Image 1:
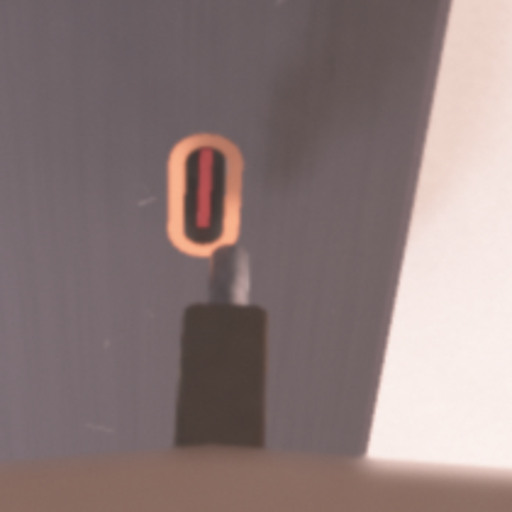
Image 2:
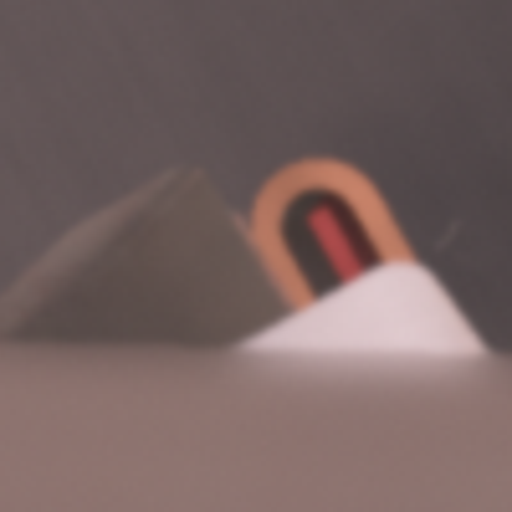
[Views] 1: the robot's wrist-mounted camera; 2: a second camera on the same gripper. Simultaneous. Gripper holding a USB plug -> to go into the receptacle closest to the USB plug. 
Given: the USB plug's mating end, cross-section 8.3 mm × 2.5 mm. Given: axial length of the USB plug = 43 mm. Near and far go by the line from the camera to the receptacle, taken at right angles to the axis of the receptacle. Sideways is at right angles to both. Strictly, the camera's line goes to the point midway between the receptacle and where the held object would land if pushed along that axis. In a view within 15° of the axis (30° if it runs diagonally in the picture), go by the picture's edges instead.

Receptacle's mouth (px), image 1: x=204, y=197
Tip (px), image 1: x=229, y=287
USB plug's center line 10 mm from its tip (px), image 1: x=223, y=402
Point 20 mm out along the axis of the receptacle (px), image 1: x=202, y=421
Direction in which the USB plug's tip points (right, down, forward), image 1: [0.04, -0.79, 0.61]
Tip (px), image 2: x=259, y=314
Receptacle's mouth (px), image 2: x=359, y=298
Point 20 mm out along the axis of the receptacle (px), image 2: x=271, y=456
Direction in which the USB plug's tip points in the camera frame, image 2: [0.16, -0.23, 0.96]
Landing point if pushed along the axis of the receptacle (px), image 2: x=289, y=270
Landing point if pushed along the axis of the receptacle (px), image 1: x=229, y=220

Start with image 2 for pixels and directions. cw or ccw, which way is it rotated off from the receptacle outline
ccw

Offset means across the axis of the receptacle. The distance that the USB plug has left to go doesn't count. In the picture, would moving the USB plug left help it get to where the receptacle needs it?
No

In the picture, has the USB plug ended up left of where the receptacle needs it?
Yes

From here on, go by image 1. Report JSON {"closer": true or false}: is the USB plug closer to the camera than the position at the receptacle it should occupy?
{"closer": false}

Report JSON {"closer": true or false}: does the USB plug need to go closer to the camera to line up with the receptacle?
{"closer": true}
